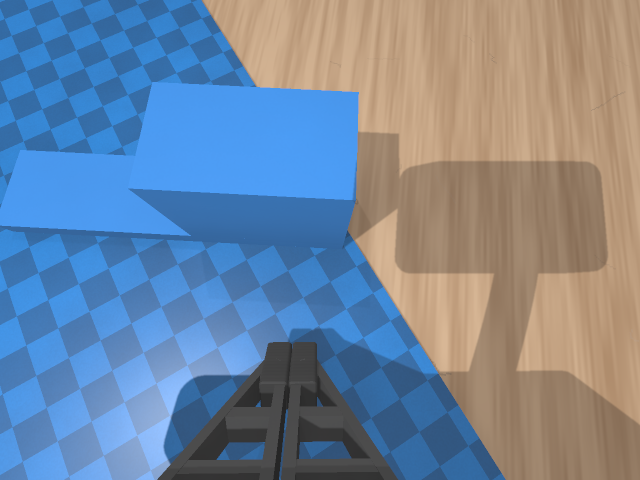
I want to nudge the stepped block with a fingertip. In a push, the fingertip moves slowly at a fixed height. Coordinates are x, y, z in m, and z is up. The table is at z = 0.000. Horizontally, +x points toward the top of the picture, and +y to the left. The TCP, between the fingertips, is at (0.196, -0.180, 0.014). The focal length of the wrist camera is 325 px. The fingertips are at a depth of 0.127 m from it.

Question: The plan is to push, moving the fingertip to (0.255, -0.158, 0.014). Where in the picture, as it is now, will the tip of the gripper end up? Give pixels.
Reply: (244, 212)

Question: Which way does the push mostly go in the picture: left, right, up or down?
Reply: up

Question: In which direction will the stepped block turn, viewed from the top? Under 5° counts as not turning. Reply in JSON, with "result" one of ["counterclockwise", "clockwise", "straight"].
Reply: {"result": "straight"}

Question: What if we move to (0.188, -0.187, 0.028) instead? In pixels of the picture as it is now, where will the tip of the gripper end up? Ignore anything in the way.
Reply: (308, 382)

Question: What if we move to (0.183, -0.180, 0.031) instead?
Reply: (288, 398)
